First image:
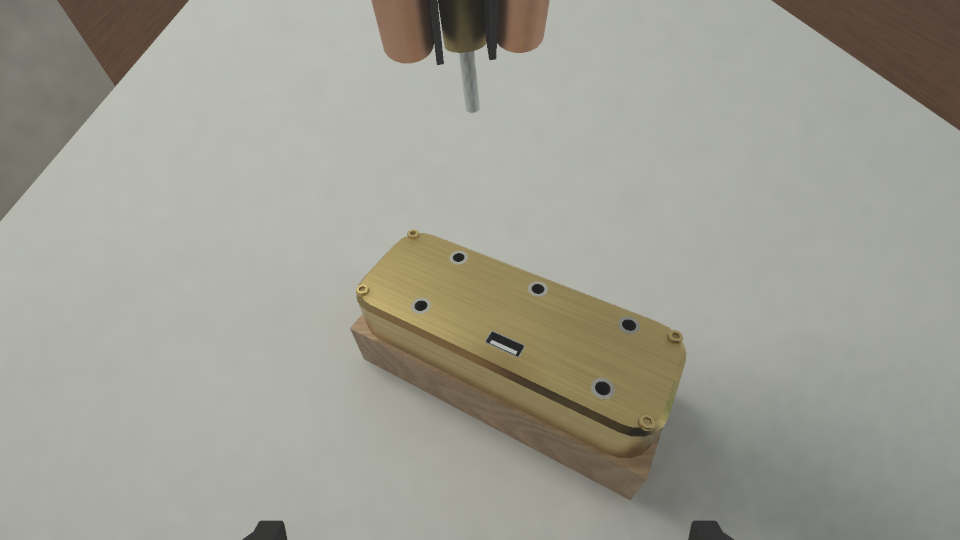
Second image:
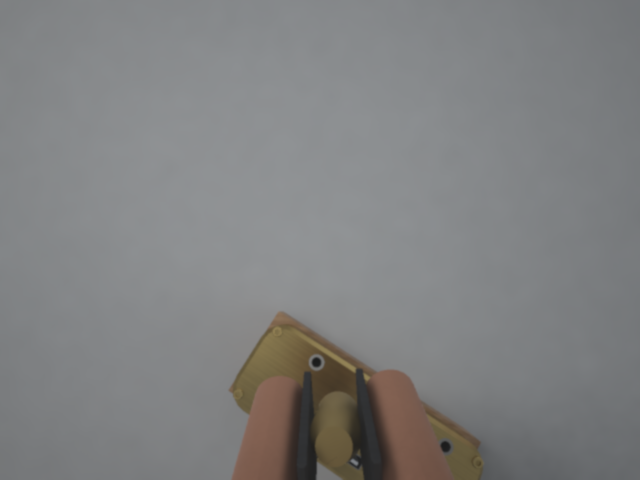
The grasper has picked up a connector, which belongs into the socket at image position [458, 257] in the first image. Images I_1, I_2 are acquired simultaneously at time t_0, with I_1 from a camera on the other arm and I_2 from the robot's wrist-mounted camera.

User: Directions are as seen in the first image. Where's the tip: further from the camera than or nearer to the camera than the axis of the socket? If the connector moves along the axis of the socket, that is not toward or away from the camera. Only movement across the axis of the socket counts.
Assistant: Nearer
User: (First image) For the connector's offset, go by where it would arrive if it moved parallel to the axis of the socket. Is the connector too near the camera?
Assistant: Yes
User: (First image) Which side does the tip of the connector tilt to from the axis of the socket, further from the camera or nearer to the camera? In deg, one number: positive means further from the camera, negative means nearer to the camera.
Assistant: -2.2
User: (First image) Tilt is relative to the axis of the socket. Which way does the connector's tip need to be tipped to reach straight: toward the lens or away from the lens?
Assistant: Away from the lens, by 2.2°.
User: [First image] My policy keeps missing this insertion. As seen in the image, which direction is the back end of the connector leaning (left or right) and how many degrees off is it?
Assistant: Left, 3.0 degrees
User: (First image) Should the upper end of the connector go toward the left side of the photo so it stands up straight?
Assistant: No
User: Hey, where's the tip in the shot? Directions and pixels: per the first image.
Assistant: (473, 110)
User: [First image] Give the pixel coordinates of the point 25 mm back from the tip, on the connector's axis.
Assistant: (462, 13)
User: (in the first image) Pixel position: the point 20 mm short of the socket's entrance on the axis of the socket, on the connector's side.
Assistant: (454, 219)
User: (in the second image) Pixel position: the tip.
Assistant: (339, 401)
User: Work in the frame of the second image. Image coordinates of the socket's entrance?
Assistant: (316, 362)
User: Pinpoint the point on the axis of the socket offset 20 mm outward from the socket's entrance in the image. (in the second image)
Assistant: (315, 368)
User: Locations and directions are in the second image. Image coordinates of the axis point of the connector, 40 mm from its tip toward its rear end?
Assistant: (335, 436)
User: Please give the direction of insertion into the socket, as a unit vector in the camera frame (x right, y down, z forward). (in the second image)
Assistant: [0.02, 0.19, 0.98]
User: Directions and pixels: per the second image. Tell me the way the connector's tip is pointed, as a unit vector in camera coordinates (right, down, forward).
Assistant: [0.07, 0.22, 0.97]
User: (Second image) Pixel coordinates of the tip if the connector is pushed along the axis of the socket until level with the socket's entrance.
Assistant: (335, 370)
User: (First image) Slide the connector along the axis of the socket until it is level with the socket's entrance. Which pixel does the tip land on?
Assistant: (481, 263)
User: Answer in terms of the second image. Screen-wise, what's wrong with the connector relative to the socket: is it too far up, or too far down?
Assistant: It's too far down on the screen.
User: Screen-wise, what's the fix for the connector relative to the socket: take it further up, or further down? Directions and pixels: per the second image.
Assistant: Take it further up on the screen.
